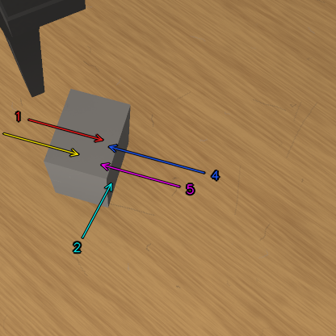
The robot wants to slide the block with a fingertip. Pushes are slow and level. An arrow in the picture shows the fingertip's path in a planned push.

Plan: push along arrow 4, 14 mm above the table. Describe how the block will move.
It slides, and turns counterclockwise by about 30° (seen from above).
